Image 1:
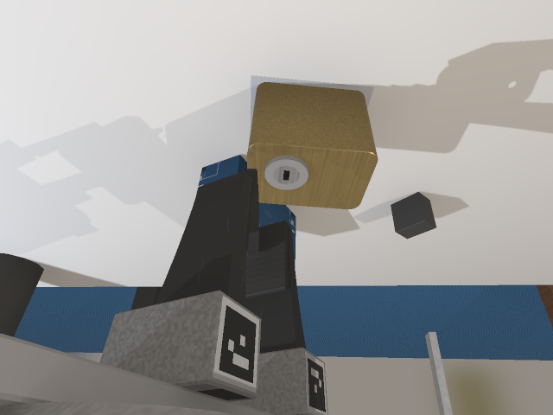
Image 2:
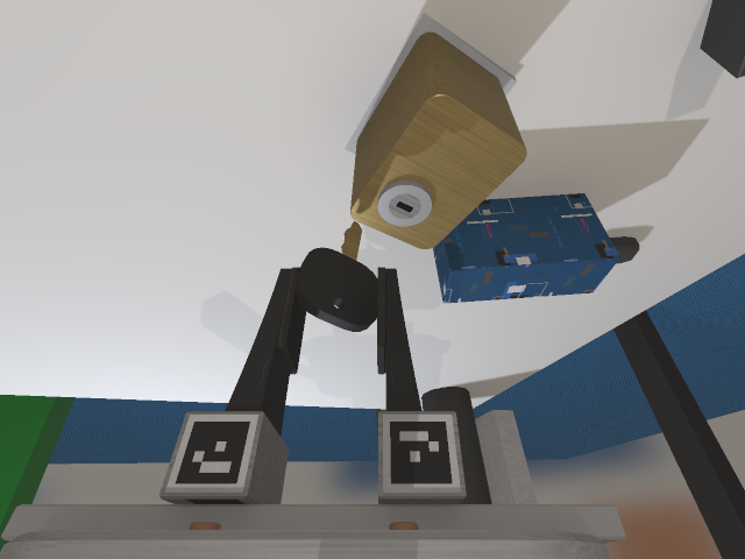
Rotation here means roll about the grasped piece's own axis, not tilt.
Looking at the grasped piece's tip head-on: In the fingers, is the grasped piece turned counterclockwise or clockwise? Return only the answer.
counterclockwise

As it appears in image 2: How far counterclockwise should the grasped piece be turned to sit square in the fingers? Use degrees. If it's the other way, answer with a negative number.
31

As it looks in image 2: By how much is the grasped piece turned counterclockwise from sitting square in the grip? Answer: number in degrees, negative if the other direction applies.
-31
